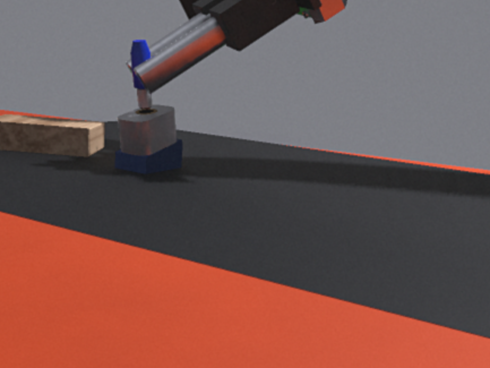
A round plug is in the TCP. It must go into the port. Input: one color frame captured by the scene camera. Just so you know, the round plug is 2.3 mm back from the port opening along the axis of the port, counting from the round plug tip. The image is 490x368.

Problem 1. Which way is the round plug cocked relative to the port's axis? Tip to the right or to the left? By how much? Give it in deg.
0°
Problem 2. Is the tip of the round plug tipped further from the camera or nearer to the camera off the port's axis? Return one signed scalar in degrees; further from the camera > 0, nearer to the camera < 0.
0
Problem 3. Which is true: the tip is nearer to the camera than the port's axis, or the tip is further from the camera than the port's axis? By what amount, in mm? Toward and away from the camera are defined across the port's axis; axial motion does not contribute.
Hard to tell from this view: probably between 6.0 mm nearer and 6.0 mm further. A closer look or another angle would help.
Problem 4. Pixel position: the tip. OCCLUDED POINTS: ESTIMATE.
(145, 108)
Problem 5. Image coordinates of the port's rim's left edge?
(138, 112)
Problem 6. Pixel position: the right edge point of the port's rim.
(154, 110)
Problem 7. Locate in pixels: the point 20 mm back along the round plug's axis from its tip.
(142, 76)
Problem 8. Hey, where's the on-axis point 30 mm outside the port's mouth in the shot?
(141, 64)
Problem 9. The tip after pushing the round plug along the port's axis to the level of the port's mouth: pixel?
(145, 111)
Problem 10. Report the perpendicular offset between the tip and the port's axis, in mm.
0.3
